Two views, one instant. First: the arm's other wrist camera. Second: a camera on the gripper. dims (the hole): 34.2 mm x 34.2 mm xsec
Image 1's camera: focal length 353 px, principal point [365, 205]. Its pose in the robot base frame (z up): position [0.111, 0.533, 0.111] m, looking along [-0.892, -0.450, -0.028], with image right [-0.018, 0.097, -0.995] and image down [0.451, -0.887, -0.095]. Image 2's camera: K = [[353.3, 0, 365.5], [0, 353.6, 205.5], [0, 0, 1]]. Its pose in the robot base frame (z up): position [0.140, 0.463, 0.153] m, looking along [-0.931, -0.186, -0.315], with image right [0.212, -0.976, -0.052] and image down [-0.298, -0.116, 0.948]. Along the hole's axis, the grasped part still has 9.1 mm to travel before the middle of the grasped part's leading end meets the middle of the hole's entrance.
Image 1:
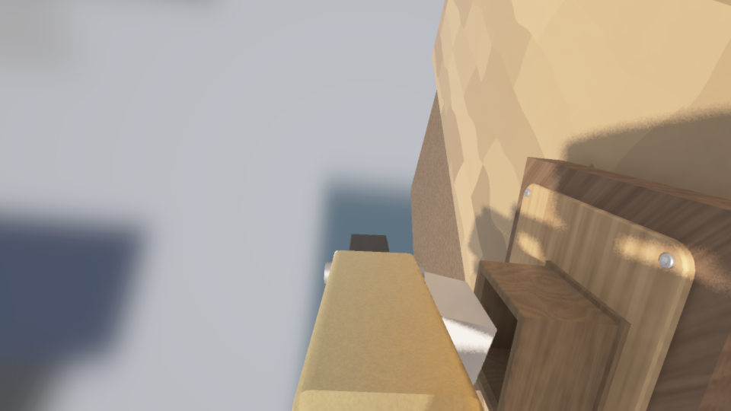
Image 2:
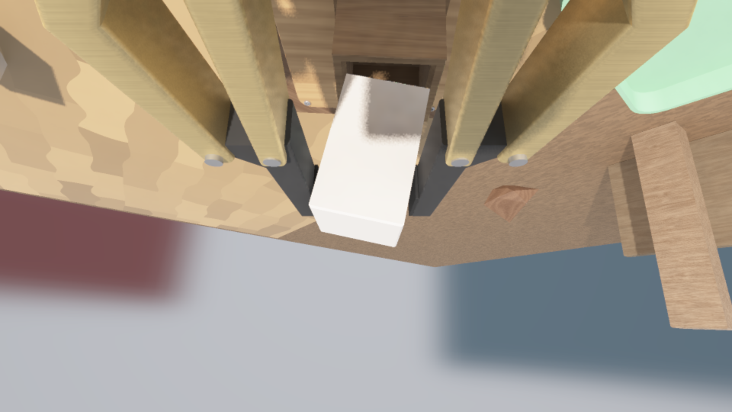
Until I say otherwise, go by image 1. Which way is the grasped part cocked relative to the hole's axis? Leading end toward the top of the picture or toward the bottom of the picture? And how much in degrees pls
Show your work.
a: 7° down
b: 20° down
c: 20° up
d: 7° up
Leading end at [467, 340]
10 mm back along its center line: [441, 334]
If it were straight, that would be at [440, 338]
The difference has a component of 3.7 px toward the top of the picture
At about 2.83 px/mm, that's 3.7 / 2.83 = 1.3 mm
Its back end leans asin(1.3 / 10) = 7° that way, so its leading end points toward the bottom of the picture
So: a

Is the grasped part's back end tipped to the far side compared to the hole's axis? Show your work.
Leading end at [467, 340]
10 mm back along its center line: [441, 334]
If it were straight, that would be at [440, 338]
The difference has a component of 0.7 px to the near side
At about 0.7 px/mm, that's 0.7 / 0.7 = 1.0 mm
Its back end leans asin(1.0 / 10) = 6° that way, so its leading end points to the far side
So: no

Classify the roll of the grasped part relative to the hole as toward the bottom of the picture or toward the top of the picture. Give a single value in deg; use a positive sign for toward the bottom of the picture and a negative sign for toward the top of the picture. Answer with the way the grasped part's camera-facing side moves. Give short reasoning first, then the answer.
Across its leading end, its midline runs from [453, 374] to [481, 304]
Matched to the hole, that would run from [453, 374] to [481, 304]
So it's rolled about 0°
So: 0

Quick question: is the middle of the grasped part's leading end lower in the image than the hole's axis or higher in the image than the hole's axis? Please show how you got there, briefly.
Leading end at [467, 340], hole at [487, 335]
Gap along the axis ≈ 9.1 mm
Pushed straight in, it lands at [490, 342]
Its miss has a component of 6.4 px toward the bottom of the picture
Scale that way ≈ 2.78 px/mm
Offset = 6.4 / 2.78 = 2.3 mm
So: lower

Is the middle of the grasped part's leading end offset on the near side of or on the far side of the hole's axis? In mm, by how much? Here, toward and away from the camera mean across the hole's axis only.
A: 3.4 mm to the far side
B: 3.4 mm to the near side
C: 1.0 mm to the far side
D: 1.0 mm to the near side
B
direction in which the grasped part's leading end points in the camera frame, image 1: [0.97, 0.25, 0.08]
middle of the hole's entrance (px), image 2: [386, 92]
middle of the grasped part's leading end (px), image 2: [385, 105]
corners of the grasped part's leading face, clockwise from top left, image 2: [348, 73], [428, 88], [416, 131], [351, 118]
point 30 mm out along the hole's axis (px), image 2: [383, 153]
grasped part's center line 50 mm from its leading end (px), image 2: [360, 213]
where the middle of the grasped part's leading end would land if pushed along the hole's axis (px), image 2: [386, 87]

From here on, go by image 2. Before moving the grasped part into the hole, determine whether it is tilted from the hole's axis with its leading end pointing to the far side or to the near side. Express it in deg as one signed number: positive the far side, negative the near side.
+1
